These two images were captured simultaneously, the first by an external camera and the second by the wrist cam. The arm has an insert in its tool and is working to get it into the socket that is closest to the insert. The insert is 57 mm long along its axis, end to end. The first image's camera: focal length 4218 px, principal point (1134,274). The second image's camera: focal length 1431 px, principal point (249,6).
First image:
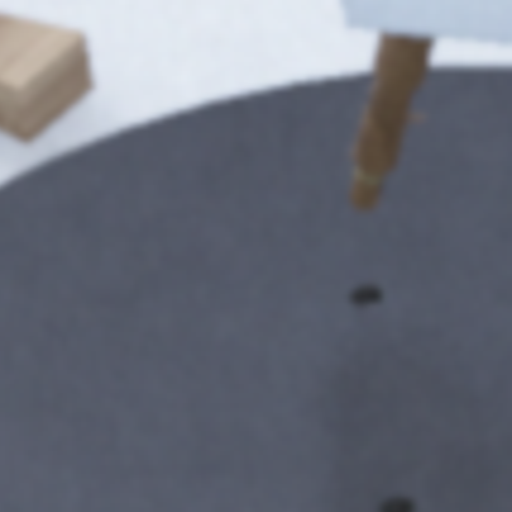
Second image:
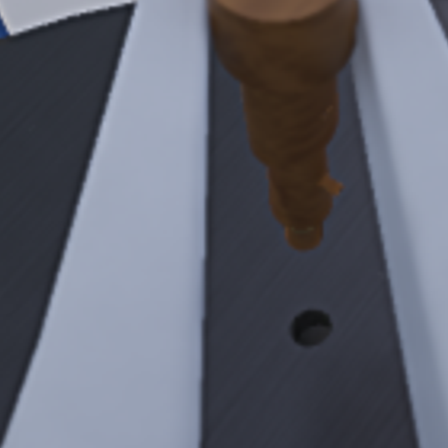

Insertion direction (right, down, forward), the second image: [0.25, 0.69, 0.68]
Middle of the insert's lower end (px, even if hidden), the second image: (304,236)

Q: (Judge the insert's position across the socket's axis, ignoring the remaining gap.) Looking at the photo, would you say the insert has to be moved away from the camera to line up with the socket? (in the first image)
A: No

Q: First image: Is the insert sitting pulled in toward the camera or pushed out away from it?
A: Pushed out away from the camera, 3.4 mm.
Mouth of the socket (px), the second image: (310,327)
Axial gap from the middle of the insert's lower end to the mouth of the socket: 15.8 mm
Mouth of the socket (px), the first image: (366,295)
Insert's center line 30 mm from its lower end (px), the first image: (401,57)
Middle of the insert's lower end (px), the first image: (362,204)
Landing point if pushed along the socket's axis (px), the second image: (332,310)
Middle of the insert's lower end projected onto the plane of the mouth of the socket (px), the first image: (371,281)
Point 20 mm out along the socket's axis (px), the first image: (356,197)
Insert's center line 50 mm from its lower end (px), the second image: (282,2)
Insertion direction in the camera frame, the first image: [-0.03, 0.77, 0.64]

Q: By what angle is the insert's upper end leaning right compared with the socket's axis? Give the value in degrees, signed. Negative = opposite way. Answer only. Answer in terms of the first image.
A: +16
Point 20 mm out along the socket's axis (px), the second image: (272,233)

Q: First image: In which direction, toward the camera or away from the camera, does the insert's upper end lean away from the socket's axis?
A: Toward

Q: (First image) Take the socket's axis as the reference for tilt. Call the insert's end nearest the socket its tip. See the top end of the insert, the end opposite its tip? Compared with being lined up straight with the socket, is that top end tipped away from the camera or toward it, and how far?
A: Toward the camera, 3 degrees.

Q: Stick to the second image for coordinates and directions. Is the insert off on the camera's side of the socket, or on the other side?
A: the other side

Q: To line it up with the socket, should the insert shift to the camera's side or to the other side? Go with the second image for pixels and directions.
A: the camera's side
